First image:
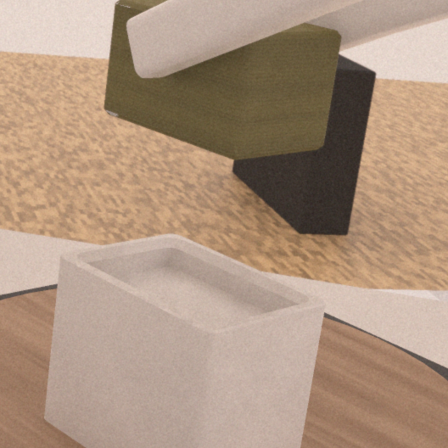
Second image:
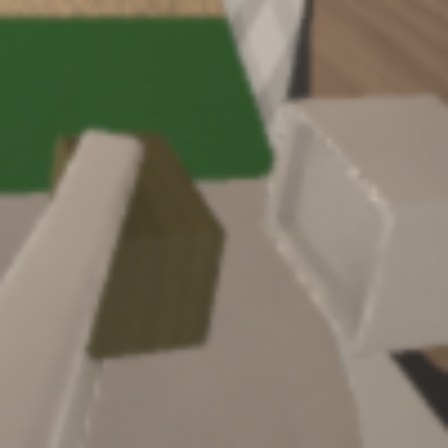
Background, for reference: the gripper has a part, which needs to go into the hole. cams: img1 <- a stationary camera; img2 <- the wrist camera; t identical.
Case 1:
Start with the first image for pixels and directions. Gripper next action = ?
It's lined up and straight, so push it straight in.
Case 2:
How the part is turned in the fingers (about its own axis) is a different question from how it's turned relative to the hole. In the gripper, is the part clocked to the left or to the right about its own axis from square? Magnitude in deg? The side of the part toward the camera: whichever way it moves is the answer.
0°
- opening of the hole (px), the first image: [190, 276]
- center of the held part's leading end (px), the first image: [210, 131]
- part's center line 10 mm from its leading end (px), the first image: [218, 78]
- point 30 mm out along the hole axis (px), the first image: [211, 127]
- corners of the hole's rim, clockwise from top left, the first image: [80, 256], [173, 239], [304, 298], [211, 321]
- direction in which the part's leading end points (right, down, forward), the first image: [-0.11, 0.94, 0.31]
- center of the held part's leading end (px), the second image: [183, 232]
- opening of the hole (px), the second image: [319, 220]
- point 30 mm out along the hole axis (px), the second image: [179, 232]
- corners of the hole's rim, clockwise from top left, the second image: [290, 119], [379, 217], [351, 334], [270, 222]
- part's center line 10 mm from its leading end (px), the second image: [133, 236]
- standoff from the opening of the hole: 29.3 mm
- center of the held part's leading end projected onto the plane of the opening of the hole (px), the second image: [319, 220]
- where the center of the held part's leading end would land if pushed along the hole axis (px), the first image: [190, 276]
